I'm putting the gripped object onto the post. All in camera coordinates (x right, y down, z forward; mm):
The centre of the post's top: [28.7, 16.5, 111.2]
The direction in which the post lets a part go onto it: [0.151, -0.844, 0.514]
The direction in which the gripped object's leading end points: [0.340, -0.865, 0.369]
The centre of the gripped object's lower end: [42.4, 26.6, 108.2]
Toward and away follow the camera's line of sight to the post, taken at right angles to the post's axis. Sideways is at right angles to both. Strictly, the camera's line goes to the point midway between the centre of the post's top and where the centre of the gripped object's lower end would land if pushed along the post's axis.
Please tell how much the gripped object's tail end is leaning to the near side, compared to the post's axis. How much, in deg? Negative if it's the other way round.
-5
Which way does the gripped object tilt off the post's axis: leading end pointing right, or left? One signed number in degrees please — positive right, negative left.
13
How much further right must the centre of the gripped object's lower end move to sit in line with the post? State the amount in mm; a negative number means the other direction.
-14
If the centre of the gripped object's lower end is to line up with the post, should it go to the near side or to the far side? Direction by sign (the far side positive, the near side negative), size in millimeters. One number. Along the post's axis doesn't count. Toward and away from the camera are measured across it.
-7
